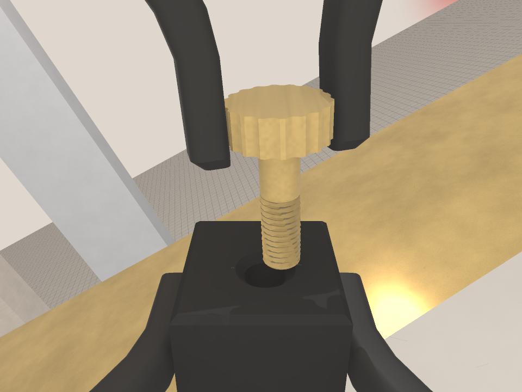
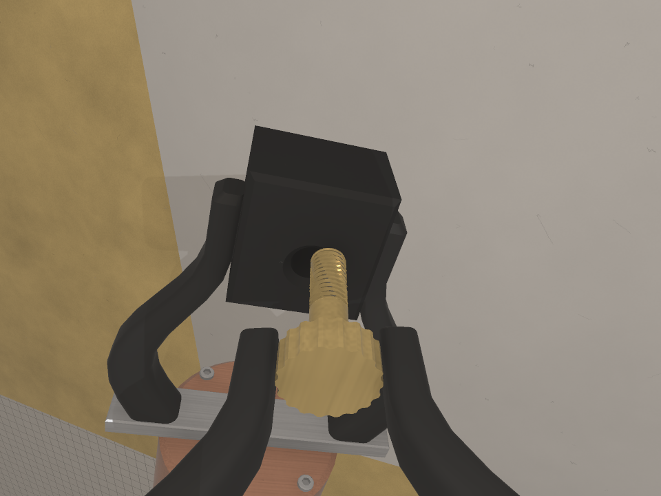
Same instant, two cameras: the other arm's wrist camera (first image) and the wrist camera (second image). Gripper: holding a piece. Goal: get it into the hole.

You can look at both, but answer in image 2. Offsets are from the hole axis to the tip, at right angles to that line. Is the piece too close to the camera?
Yes.
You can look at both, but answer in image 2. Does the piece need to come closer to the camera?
No.
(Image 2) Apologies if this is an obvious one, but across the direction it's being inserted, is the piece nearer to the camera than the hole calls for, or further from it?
nearer
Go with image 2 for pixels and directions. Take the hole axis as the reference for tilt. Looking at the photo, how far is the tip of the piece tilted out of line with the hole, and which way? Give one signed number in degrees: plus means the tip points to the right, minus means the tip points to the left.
3°
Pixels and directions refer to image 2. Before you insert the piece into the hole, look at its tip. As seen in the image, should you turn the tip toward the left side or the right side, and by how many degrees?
The left side, 3 degrees
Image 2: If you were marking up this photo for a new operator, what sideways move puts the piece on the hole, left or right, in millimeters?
Left, 4 mm
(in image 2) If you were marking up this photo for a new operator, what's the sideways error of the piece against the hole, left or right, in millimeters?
Right, 4 mm
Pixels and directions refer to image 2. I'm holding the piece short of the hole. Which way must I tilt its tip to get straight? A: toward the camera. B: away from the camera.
B
